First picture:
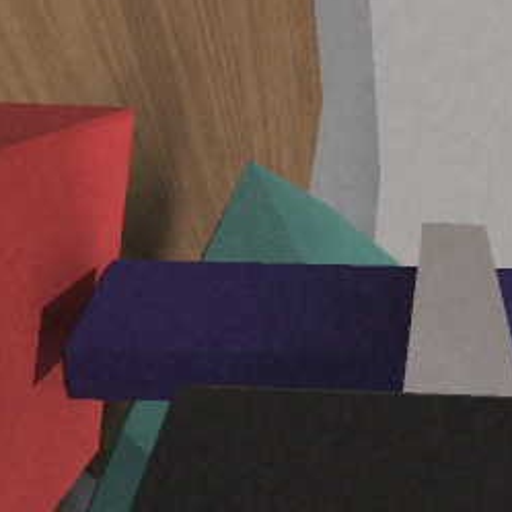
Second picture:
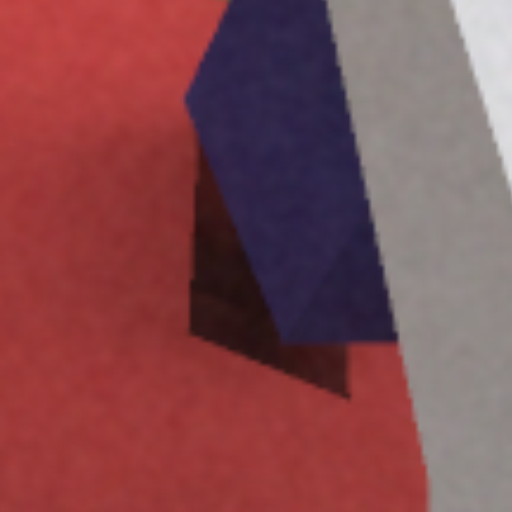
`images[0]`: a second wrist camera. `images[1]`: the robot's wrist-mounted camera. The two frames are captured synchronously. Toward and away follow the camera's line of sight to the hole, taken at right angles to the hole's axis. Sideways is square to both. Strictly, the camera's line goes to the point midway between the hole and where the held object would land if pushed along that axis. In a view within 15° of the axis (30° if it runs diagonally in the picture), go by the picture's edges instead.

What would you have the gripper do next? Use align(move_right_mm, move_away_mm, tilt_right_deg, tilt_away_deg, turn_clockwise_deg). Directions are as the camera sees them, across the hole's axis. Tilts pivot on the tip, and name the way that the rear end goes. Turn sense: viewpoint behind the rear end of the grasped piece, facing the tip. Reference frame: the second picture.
align(-0.2, -0.3, 1, 0, 24)
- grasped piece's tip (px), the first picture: (85, 325)
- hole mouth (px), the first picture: (67, 321)
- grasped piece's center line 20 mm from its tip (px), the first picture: (282, 328)
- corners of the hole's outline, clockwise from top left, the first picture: (42, 308), (97, 265), (89, 333), (32, 388)
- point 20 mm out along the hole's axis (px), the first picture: (265, 328)
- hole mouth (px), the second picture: (269, 240)
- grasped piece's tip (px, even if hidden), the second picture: (287, 222)
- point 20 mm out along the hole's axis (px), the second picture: (408, 11)
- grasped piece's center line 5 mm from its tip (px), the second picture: (318, 168)
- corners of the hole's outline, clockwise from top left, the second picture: (199, 99), (344, 153), (349, 400), (188, 333)
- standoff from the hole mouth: 1.7 mm
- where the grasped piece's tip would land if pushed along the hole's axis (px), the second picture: (277, 239)
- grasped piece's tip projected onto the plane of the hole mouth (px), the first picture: (67, 324)
